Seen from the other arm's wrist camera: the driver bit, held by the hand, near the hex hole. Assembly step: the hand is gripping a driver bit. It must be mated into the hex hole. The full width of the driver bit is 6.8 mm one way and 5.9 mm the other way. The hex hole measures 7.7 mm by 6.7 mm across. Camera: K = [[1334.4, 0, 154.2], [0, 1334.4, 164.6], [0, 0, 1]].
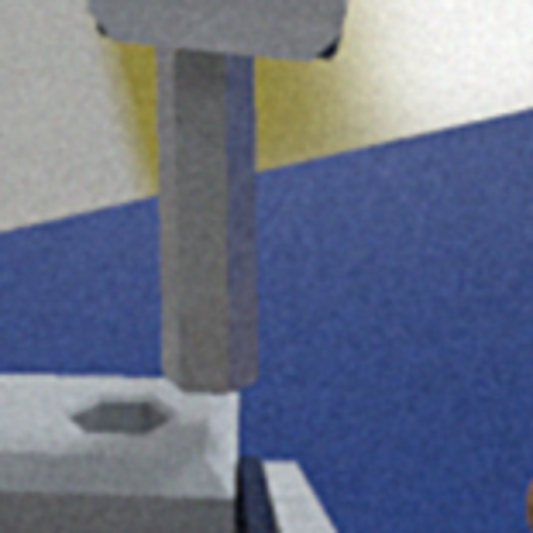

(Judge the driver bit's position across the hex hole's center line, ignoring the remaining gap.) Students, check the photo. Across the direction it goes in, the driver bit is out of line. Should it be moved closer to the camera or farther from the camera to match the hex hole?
Farther

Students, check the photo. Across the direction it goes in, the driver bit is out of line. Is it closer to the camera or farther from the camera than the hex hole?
Closer

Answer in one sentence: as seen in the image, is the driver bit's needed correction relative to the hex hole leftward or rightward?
Its needed correction is leftward.
